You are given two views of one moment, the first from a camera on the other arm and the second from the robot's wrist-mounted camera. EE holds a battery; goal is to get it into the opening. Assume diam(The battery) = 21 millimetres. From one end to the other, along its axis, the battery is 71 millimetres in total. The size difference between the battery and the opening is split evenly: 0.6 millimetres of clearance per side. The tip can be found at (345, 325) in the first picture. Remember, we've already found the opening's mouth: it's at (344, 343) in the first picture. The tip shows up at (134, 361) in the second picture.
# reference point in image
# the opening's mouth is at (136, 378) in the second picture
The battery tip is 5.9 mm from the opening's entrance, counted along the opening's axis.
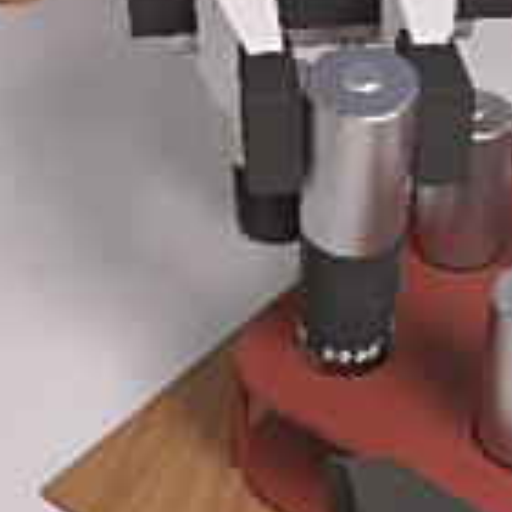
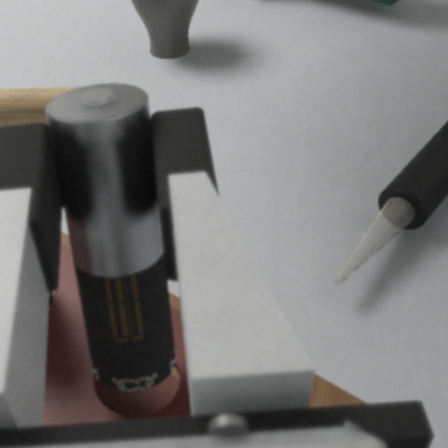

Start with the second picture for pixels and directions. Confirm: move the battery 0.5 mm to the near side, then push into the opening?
Not yet. Swing the battery's rear end 10° to the near side, pivoting on its tip. Then make that move, and slide it straight in.
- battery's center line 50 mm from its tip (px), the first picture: (356, 159)
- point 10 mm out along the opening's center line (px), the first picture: (345, 309)
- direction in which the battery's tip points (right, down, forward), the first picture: [0.02, 0.65, 0.76]
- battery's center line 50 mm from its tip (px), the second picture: (109, 186)
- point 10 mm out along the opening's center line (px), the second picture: (132, 353)
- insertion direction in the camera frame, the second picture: [0.12, 0.79, 0.61]
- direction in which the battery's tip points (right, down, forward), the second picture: [0.13, 0.88, 0.46]
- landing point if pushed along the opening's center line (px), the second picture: (136, 376)
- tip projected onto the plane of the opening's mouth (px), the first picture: (344, 345)
